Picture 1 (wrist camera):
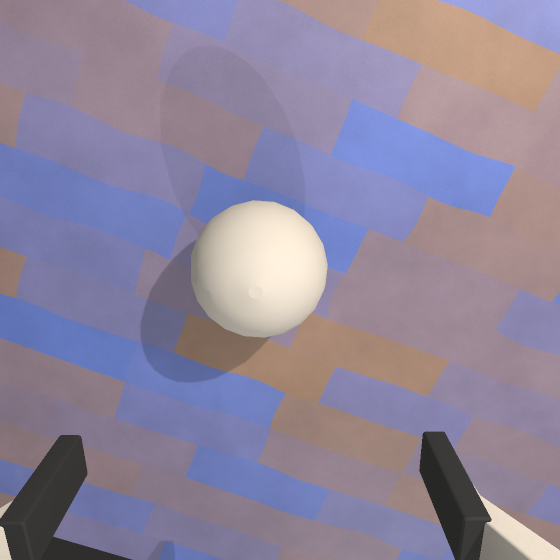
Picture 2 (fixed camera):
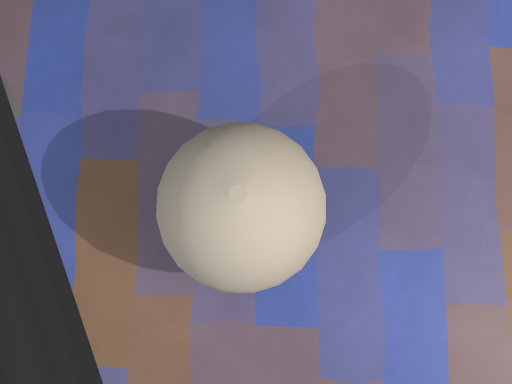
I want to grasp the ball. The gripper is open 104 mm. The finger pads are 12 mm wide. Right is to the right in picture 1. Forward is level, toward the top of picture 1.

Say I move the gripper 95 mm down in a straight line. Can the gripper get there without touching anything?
Yes.
